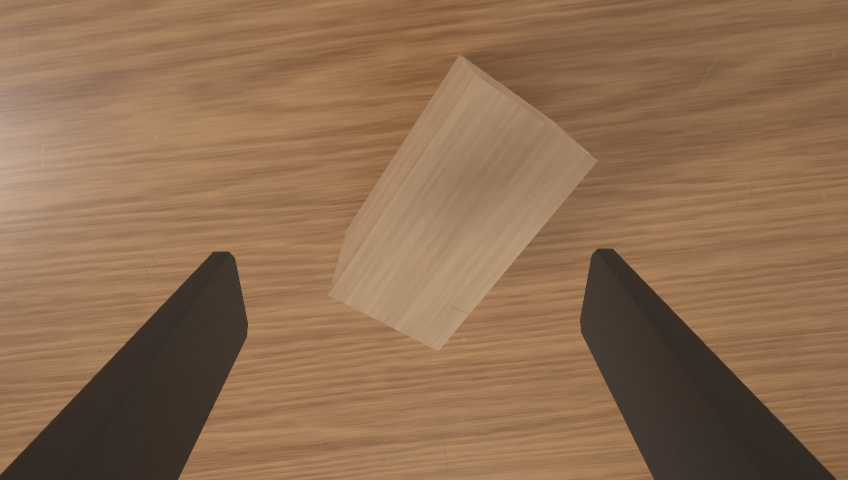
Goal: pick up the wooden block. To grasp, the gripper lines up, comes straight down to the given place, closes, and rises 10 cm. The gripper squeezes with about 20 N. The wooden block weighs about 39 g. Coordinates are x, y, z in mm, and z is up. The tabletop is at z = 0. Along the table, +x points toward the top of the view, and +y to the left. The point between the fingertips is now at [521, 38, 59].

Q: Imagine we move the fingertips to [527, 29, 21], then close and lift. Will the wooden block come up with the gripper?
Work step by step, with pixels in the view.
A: Open fingertips: [327, 185] and [575, 184]
Their height above the table: 21 mm
Way in: clear.
The fingers overlap it by 14 mm from their tips.
Width at the pads: 39 mm
Once gripped, the pads press on it about 5° from head-on.
Weight: about 39 g
Center of mass: [449, 201], 7 mm horizontally from the middle of where it's gripped
The pads can hold that.
Answer: Yes

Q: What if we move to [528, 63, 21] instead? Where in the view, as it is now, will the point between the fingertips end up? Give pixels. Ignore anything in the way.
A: [309, 178]

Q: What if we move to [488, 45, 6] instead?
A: [392, 286]

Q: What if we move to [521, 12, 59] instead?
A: [558, 288]

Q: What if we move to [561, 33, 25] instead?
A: [437, 30]

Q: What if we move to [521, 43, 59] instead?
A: [383, 290]

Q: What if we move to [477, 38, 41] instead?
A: [416, 397]

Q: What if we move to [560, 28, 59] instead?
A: [480, 51]
